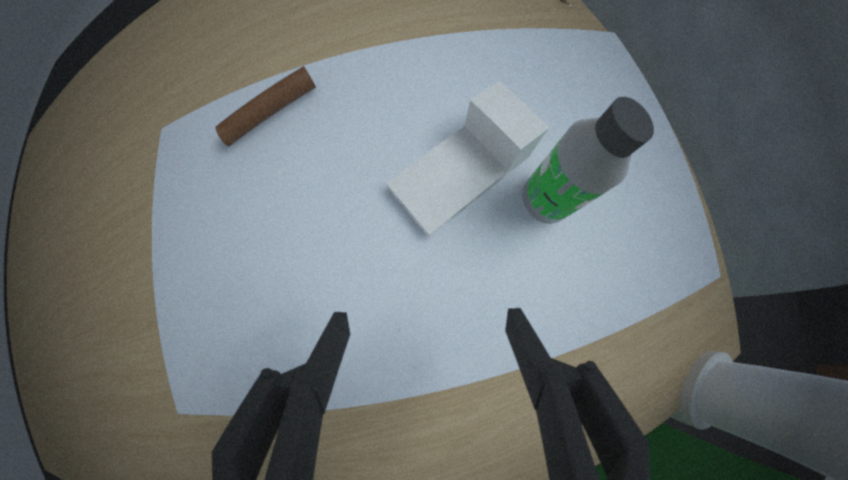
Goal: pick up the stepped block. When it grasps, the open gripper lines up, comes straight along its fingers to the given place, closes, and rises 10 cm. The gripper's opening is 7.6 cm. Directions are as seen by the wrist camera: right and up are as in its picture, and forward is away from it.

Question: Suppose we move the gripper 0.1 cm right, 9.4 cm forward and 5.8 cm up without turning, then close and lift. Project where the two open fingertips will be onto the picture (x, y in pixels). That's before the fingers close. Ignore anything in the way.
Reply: (378, 217) and (476, 215)

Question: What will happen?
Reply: The fingers miss it, and close on air.

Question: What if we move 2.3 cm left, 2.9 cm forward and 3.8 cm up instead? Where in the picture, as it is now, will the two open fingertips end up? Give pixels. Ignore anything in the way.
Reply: (322, 244) and (454, 241)

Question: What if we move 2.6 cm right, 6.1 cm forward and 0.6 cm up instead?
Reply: (407, 291) and (519, 287)

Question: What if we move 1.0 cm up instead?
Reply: (348, 303) and (506, 300)

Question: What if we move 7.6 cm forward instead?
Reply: (373, 295) and (478, 293)

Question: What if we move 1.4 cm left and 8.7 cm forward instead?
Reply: (357, 293) and (458, 291)

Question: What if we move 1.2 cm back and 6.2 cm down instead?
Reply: (352, 441) and (502, 438)

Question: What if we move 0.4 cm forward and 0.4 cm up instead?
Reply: (350, 314) and (504, 310)
